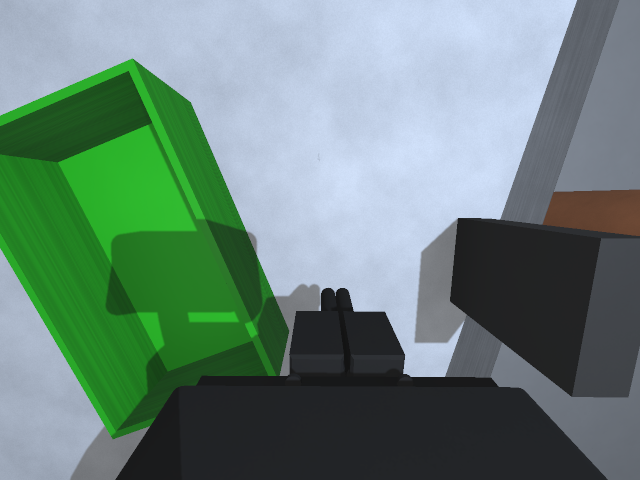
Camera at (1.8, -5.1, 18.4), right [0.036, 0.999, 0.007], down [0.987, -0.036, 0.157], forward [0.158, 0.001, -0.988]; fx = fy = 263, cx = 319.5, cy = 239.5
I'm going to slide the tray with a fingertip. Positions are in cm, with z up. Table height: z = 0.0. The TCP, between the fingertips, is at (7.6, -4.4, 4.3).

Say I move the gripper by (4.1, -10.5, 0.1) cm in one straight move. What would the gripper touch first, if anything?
The tray
